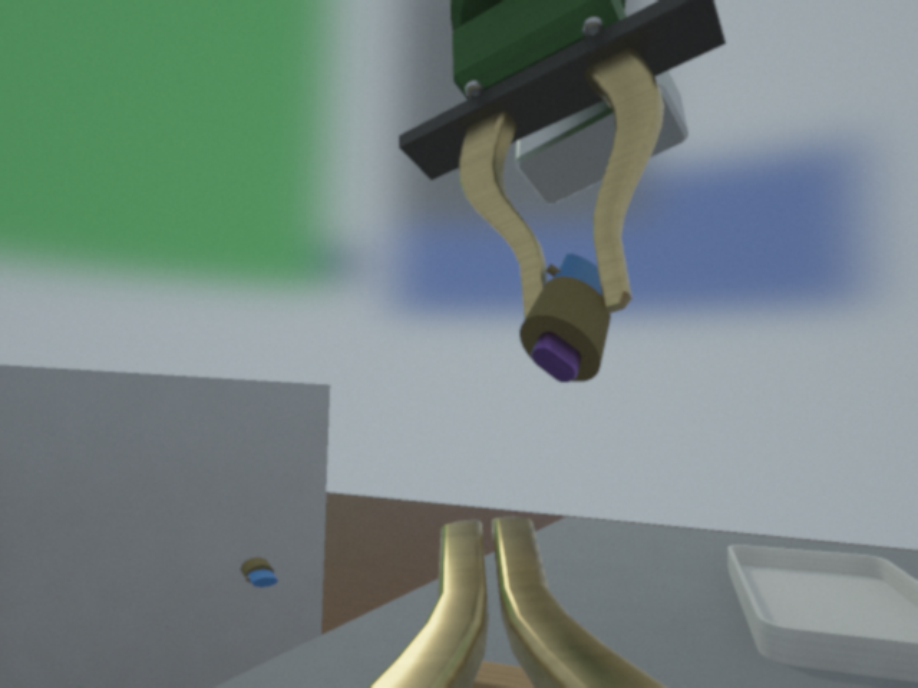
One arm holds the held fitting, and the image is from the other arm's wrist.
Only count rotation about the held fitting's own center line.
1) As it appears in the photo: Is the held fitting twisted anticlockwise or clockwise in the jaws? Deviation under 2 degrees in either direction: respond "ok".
Anticlockwise
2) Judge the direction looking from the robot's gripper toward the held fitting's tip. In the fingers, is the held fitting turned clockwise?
Yes
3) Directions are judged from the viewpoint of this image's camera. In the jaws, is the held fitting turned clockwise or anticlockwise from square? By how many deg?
30 degrees anticlockwise
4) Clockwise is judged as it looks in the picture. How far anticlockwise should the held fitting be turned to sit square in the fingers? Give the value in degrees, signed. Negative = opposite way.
-30
